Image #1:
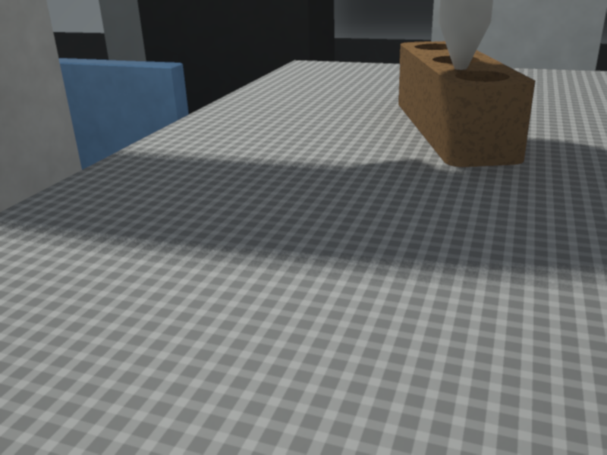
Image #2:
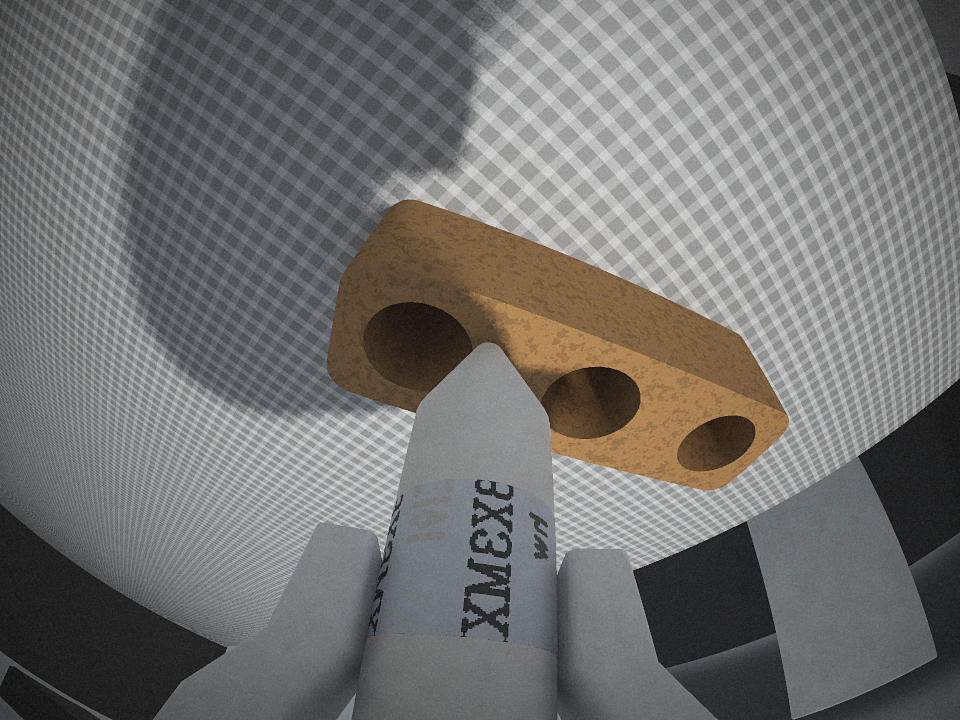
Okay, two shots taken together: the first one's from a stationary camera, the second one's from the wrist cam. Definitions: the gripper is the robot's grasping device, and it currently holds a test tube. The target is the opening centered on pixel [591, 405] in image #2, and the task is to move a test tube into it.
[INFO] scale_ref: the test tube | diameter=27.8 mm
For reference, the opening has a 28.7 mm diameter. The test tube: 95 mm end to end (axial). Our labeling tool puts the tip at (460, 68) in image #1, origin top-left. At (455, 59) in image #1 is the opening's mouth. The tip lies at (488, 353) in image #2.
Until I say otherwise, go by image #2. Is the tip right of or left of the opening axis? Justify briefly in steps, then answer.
Tip at (488, 353), opening at (591, 405)
Gap along the axis ≈ 1.1 mm
Pushed straight in, it lands at (488, 350)
Its miss has a component of 98.8 px left
Scale that way ≈ 3.78 px/mm
Offset = 98.8 / 3.78 = 26.1 mm
Answer: left
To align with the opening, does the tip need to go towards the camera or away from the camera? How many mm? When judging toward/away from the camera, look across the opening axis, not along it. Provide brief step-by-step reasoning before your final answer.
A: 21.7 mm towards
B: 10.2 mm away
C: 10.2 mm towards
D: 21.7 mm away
Image #2: tip at (488, 353), opening at (591, 405)
Image #1: tip at (460, 68), opening at (455, 59)
Let g be the gap along the axis, d the offset away from image #2's camera, and s the offset to the right in image #2
s ≈ -26.1 mm
In image #2 it looks -16.9 mm out along the axis: 0.72 g + 0.69 d + 0.1 s = -16.9
In image #1 it looks -4.8 mm out along the axis: 0.98 g + 0.12 d + 0.12 s = -4.8
Solving: g = 1.0 mm, d = -21.7 mm
Answer: D
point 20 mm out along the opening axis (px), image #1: (458, 25)
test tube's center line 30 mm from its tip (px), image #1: (465, 12)
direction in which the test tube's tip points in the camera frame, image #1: [0.03, 0.90, 0.44]
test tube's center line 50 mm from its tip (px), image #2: (472, 538)
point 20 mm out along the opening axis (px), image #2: (599, 462)
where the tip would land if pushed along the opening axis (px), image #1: (460, 70)
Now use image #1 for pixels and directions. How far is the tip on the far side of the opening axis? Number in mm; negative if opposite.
-33.9
